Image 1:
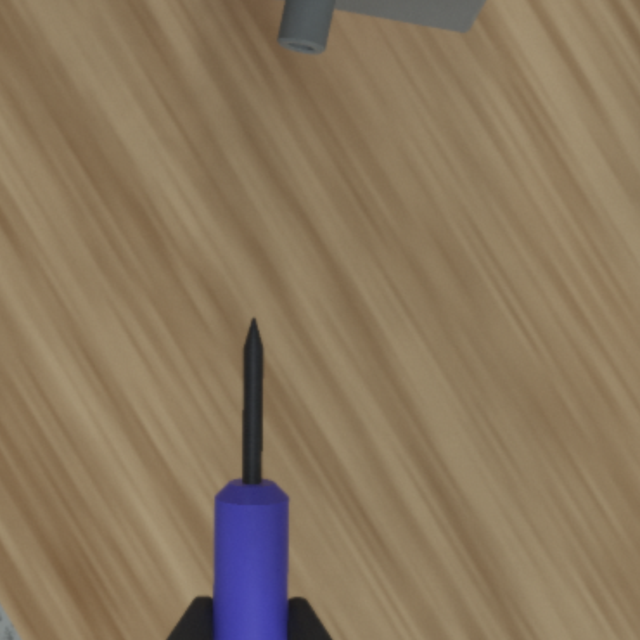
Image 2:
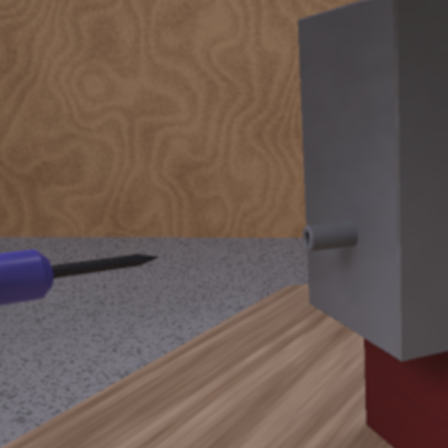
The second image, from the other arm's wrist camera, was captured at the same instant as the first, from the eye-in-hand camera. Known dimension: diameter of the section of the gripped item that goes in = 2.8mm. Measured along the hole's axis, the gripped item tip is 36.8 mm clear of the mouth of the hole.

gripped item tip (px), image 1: [253, 317]
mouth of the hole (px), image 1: [300, 48]
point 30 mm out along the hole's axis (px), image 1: [256, 266]
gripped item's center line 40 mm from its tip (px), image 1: [250, 610]
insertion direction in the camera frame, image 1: [0.20, -0.98, -0.04]
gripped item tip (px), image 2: [157, 257]
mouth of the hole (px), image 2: [306, 239]
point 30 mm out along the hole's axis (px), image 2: [187, 252]
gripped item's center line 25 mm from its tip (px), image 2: [35, 274]
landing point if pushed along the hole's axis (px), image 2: [308, 239]
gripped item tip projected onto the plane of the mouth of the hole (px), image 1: [308, 49]
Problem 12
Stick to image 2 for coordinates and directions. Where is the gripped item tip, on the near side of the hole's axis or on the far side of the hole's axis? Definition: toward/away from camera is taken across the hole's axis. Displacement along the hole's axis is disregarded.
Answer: near side
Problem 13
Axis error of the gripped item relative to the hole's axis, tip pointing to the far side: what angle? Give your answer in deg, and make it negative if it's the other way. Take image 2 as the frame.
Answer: +11
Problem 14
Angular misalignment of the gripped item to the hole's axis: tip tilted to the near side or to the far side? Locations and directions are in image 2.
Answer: far side
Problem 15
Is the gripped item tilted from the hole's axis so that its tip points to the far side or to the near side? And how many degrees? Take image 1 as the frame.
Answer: far side, 2°
